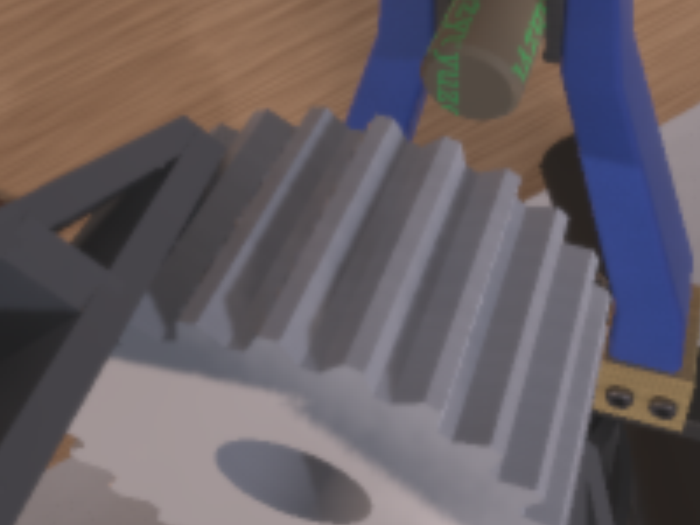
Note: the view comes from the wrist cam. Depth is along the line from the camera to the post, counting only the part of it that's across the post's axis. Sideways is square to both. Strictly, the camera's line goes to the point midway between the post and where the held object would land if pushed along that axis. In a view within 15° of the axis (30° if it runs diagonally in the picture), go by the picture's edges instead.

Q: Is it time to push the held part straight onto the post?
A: Yes. It's lined up and straight, so push it straight on.
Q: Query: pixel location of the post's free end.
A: (468, 88)
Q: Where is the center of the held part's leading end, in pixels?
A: (389, 265)
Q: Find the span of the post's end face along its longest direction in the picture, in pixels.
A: 92 px
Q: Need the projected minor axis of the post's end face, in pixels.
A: 60 px
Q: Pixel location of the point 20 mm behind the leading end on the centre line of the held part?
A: (294, 481)
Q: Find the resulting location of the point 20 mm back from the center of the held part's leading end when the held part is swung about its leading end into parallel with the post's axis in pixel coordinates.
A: (294, 481)
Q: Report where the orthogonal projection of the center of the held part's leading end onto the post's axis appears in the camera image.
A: (390, 265)
